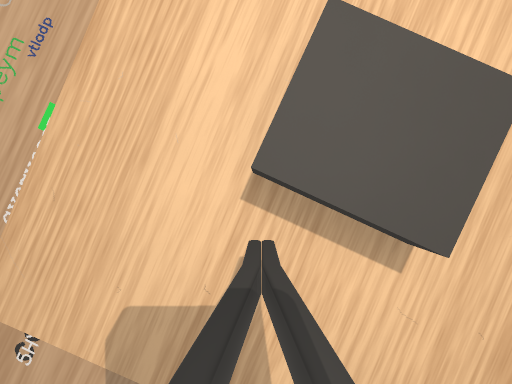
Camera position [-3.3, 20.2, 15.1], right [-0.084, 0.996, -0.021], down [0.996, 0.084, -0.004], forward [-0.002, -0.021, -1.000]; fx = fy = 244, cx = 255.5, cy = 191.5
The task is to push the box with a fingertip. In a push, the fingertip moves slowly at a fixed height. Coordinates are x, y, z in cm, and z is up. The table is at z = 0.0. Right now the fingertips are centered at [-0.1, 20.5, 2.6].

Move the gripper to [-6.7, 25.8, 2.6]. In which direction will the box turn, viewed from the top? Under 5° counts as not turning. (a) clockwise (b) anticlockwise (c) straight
c

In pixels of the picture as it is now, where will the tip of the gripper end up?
[377, 135]

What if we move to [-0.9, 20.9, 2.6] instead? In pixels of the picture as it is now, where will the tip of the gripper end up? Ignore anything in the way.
[271, 240]

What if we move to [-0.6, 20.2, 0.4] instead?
[257, 237]

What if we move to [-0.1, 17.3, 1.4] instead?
[204, 245]

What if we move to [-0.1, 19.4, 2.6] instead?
[240, 253]

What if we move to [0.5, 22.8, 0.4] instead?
[298, 259]
